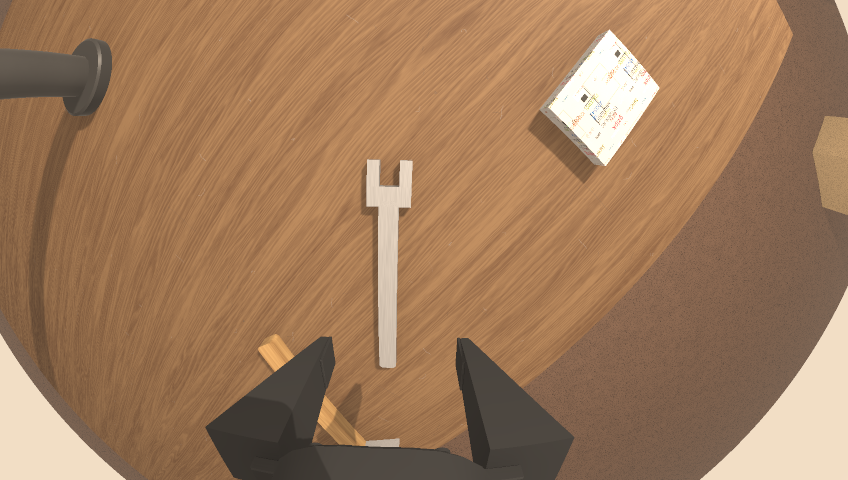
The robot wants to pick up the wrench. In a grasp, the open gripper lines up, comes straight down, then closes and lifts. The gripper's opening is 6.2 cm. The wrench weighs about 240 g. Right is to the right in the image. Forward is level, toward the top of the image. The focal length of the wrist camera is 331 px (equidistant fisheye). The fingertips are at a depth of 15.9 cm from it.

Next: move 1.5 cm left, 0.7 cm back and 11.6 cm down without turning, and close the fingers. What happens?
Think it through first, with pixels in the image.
Open fingertips: [347, 276] and [421, 277]
Their height above the table: 0.6 cm
Way in: clear.
The fingers overlap it by 0.3 cm from their tips.
Width at the pads: 1.6 cm
Once gripped, the pads press on it head-on.
Weight: about 240 g
Center of mass: [387, 264], 1.0 cm horizontally from the middle of where it's gripped
The pads can hold that.
Answer: It's held firmly, and lifts cleanly.

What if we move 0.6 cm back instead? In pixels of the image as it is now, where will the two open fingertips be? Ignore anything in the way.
[335, 359] and [455, 360]

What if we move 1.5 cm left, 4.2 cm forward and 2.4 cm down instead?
[307, 257] and [424, 258]

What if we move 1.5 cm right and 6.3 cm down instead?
[374, 296] and [466, 296]

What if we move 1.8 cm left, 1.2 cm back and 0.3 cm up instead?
[302, 369] and [419, 374]

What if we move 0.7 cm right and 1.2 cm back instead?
[349, 368] and [467, 368]

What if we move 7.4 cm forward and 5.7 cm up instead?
[261, 243] and [492, 244]

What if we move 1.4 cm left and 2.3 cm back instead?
[315, 382] and [428, 385]
